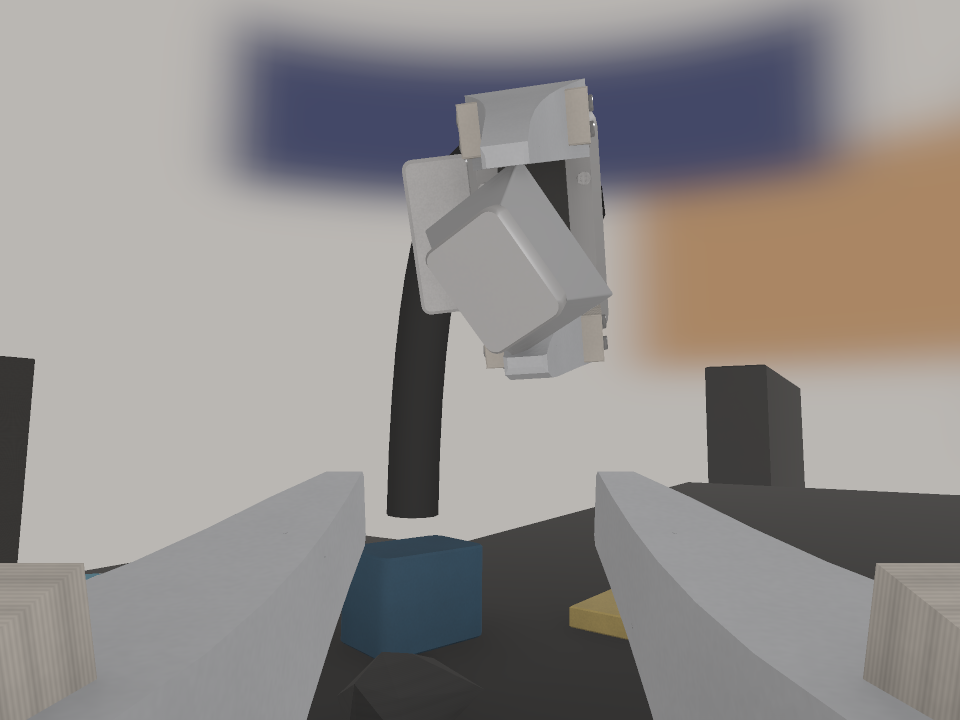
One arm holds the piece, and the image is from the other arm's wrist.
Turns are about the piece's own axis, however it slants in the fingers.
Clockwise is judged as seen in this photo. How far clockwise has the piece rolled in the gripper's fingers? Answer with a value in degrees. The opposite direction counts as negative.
-30
